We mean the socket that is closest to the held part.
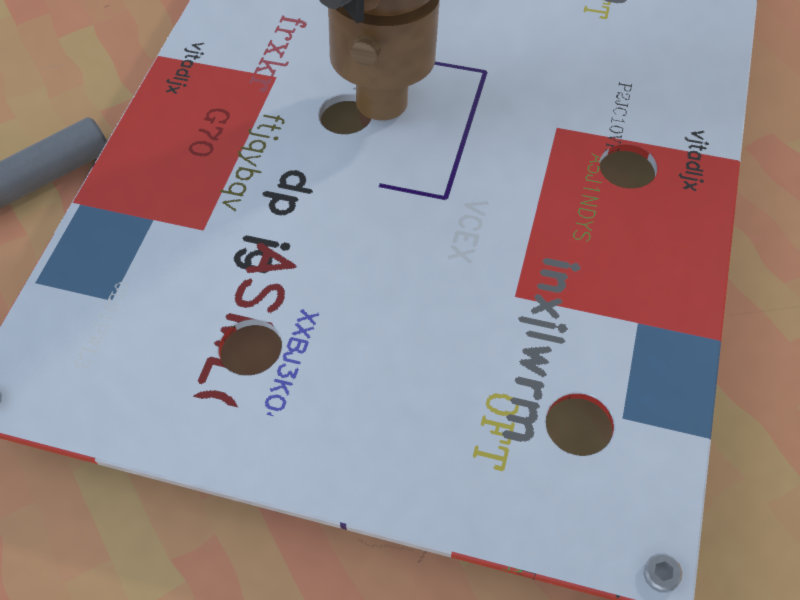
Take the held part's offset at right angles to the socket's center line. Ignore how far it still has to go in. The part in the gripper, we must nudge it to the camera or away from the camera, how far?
To the camera, 0.8 mm.
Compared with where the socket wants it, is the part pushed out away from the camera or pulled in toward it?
Pushed out
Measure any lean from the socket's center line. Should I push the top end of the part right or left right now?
Left
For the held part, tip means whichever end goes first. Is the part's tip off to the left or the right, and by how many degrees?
The left, 4°
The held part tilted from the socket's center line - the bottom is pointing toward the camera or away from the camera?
Toward
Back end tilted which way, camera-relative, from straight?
Away from the camera.
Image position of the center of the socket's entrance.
(345, 113)
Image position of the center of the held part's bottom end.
(381, 104)
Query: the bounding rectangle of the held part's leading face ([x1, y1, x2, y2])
[357, 89, 406, 120]
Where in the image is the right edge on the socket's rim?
(372, 110)
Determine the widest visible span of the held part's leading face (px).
49
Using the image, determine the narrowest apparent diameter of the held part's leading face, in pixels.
31
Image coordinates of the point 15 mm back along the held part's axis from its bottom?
(382, 47)
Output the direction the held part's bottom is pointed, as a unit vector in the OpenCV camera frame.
[-0.04, 0.63, 0.78]
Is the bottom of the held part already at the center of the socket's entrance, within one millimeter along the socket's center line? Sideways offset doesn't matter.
Yes
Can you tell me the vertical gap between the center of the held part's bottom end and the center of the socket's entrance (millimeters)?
0.9
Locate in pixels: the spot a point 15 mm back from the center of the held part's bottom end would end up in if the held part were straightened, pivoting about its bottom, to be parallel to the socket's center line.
(377, 53)
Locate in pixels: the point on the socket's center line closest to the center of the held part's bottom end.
(345, 110)
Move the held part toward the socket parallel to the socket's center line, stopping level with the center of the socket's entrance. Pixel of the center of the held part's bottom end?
(382, 107)
